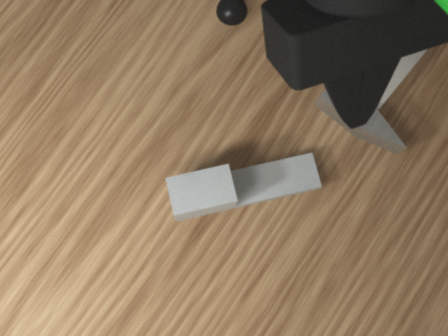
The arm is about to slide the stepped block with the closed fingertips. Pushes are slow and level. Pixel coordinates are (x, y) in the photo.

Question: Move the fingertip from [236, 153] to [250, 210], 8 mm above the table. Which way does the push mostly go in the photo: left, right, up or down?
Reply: down

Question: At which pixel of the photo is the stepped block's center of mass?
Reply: [223, 189]

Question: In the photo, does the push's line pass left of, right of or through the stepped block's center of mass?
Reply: Right of it

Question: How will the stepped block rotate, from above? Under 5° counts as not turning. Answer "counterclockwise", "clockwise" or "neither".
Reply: clockwise
